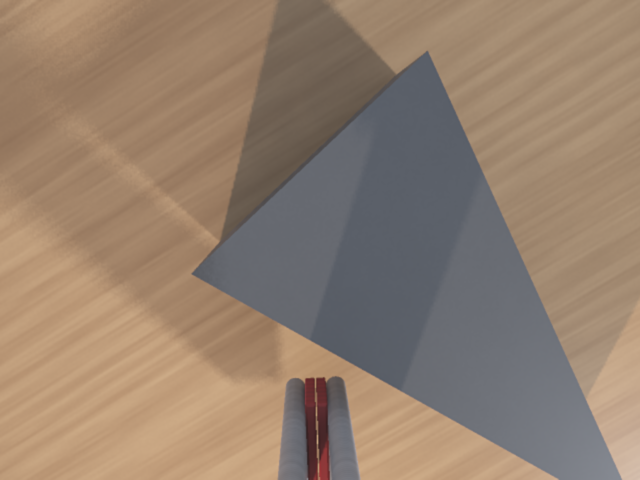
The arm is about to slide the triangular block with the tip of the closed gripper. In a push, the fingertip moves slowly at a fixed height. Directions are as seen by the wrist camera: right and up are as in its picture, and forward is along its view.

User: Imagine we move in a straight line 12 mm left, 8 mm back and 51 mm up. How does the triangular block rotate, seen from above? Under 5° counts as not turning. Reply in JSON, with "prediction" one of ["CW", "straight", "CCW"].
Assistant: {"prediction": "CW"}
